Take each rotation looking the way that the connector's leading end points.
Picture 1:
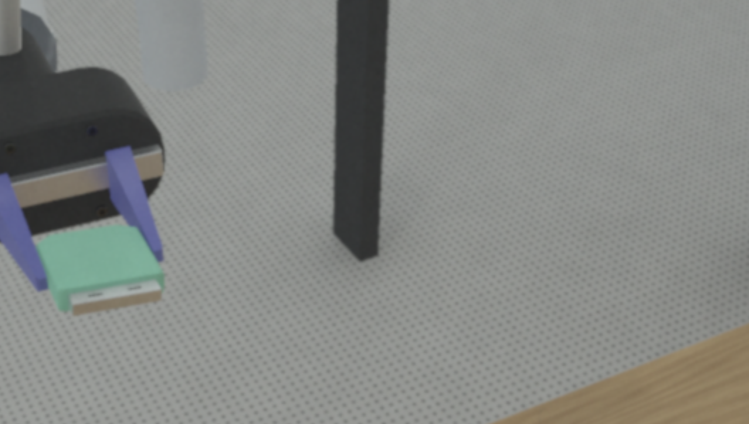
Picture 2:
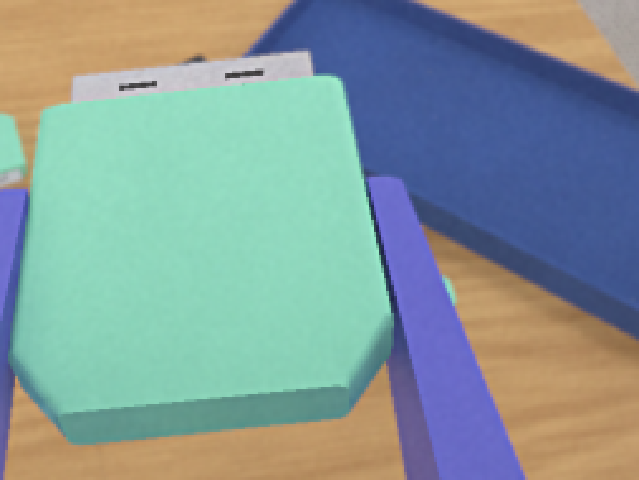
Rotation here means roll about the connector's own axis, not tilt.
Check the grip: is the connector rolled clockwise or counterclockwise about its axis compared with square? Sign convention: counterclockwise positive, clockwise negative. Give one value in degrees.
5.8
